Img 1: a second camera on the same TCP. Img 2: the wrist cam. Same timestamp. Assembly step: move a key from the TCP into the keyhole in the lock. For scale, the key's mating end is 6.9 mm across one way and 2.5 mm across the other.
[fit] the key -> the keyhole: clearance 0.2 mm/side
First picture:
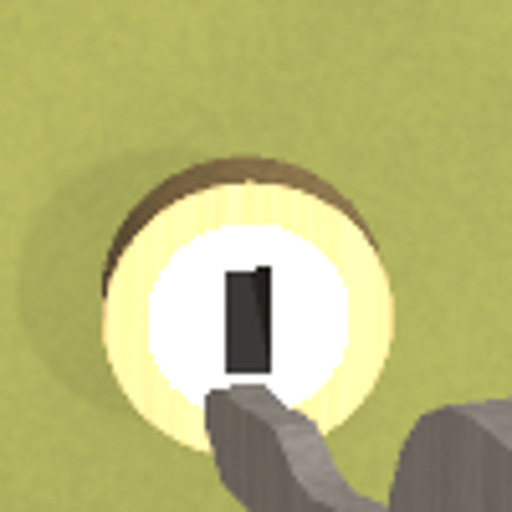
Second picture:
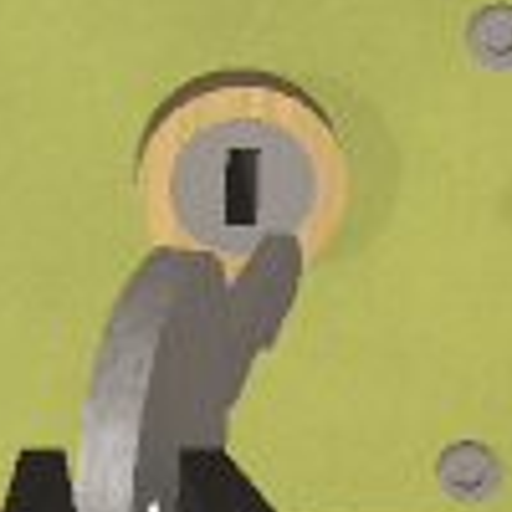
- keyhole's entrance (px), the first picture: (248, 321)
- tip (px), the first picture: (224, 407)
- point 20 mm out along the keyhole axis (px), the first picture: (269, 430)
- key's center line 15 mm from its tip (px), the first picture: (313, 496)
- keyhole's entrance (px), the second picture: (241, 186)
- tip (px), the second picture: (286, 262)
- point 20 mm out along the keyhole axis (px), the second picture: (258, 262)
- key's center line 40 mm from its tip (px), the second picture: (171, 449)
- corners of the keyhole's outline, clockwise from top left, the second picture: (227, 147), (260, 147), (256, 225), (223, 224)
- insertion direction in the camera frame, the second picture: [0.07, -0.29, 0.95]
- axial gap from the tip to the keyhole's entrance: 17.7 mm
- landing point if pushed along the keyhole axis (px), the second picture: (269, 194)
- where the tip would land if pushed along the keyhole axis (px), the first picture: (209, 312)
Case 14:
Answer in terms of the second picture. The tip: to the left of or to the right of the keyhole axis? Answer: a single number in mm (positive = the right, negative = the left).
2.2
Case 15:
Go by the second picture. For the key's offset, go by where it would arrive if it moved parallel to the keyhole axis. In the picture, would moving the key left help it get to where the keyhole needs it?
Yes
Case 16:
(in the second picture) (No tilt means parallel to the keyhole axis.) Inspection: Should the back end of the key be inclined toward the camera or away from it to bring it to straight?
The back end should be inclined 4° away from the camera.
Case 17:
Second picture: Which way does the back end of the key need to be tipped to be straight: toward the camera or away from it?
The back end needs to be tipped away from the camera.
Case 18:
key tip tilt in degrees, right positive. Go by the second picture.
15
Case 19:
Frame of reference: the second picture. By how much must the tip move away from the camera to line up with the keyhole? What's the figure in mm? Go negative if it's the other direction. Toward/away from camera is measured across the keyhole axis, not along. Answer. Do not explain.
-1.3
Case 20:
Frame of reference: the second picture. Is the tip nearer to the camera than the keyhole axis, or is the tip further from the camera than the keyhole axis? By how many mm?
further, 1.3 mm
